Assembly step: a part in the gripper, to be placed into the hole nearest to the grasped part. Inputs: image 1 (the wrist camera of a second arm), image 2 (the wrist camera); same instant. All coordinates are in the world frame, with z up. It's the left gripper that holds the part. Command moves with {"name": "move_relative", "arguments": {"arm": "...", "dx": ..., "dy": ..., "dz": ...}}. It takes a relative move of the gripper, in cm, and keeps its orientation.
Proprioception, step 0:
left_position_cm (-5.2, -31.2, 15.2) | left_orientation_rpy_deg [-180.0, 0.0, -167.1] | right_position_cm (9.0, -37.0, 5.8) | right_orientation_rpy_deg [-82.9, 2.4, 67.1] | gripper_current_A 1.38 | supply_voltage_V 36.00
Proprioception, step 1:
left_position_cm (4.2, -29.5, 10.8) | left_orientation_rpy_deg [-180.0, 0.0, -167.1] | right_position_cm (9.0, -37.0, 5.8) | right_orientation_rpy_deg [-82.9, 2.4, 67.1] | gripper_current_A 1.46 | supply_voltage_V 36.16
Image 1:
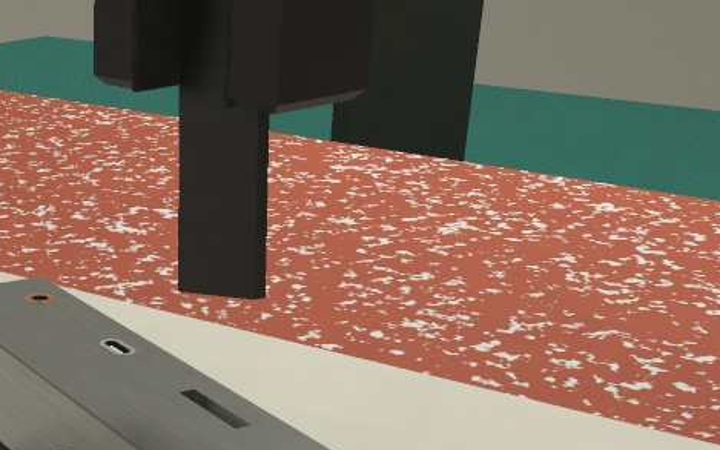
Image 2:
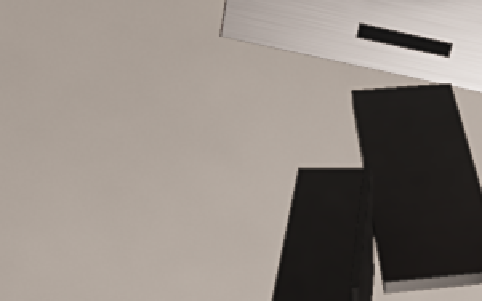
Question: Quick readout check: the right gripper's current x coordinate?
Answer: 9.0 cm

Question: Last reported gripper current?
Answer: 1.46 A
